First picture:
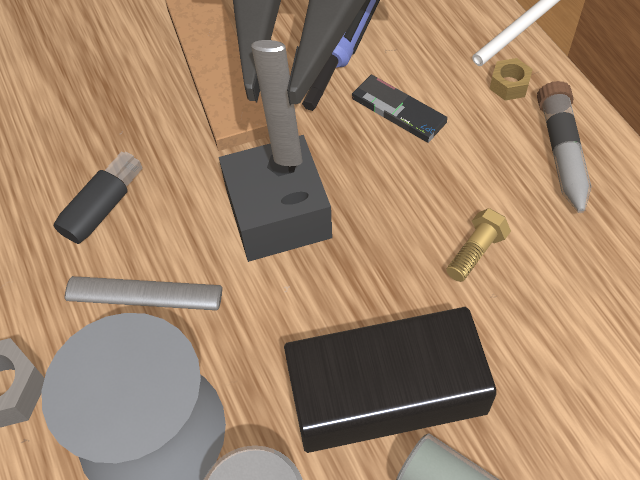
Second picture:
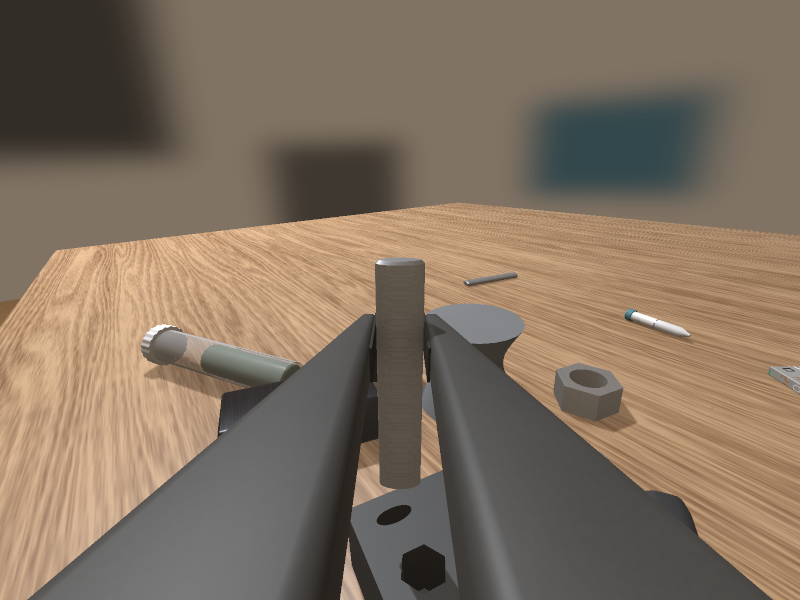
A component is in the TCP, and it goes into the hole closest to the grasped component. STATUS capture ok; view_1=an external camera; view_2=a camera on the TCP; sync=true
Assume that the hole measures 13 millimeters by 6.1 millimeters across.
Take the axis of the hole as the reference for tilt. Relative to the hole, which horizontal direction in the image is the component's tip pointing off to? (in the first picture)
Right

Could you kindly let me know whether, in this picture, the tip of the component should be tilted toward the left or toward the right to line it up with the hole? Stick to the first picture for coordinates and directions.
The tip should be tilted toward the left.

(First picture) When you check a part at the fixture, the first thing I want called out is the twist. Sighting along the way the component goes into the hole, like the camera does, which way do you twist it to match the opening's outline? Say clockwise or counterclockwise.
counterclockwise

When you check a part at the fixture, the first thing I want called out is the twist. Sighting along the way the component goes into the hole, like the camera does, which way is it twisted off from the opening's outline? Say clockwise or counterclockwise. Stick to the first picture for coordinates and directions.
clockwise

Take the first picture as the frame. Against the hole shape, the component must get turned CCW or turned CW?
CCW

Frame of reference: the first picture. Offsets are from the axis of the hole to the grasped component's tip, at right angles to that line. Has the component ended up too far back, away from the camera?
Yes

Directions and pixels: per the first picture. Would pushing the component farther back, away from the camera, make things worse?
Yes

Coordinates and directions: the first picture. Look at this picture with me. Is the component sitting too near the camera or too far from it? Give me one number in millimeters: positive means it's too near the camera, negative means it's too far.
-6.2 mm

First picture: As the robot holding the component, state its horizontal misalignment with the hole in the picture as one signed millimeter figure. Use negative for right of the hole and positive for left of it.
+1.0 mm
